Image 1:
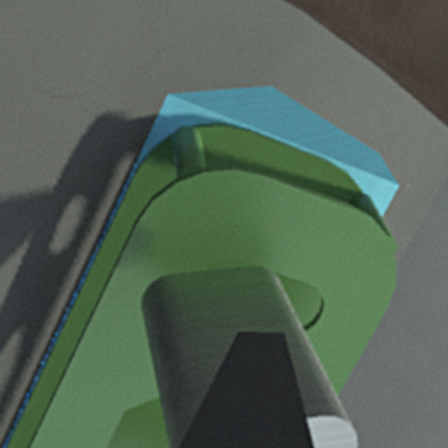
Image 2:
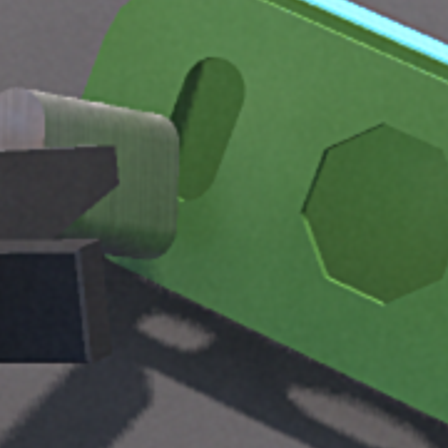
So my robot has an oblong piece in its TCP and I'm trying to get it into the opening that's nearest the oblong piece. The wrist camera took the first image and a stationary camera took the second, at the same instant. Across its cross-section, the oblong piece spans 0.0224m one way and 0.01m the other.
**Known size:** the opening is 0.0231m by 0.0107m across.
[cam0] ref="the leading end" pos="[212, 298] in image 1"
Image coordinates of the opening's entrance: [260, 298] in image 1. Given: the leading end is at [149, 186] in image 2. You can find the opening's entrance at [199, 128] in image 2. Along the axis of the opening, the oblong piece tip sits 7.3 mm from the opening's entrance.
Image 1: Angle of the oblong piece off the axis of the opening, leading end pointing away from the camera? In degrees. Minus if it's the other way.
+2
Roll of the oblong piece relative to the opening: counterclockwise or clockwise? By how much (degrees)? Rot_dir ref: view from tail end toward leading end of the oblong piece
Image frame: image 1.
Counterclockwise, 24 degrees
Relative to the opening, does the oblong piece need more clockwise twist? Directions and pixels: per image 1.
Yes.
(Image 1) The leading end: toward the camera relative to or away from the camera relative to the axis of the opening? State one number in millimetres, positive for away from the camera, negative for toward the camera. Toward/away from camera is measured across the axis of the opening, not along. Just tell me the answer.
-6.7
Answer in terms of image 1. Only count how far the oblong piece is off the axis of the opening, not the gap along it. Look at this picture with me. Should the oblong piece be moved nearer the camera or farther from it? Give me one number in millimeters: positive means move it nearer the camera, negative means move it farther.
-6.7 mm
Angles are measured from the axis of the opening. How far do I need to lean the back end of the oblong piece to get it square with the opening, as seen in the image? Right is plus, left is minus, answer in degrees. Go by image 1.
-5°
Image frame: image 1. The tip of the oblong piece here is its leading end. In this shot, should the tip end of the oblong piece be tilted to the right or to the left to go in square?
It should be tilted to the right.
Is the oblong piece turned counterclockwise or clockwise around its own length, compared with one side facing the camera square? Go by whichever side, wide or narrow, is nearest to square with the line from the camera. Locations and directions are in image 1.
Clockwise
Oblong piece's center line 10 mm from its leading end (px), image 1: [224, 330]
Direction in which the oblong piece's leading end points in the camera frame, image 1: [-0.32, -0.32, 0.89]
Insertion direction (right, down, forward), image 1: [-0.24, -0.37, 0.90]
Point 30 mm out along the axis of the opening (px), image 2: [112, 127]
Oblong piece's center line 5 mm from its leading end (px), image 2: [133, 184]
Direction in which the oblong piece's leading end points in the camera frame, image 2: [0.44, 0.15, 0.88]
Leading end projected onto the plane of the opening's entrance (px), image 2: [170, 186]
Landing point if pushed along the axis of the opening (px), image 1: [209, 274]
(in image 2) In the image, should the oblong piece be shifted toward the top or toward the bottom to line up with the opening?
Toward the top
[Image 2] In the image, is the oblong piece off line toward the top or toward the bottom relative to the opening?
Toward the bottom
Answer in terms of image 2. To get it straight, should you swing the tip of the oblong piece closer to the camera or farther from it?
farther
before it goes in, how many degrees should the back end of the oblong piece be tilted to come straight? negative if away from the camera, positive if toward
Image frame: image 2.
+3°
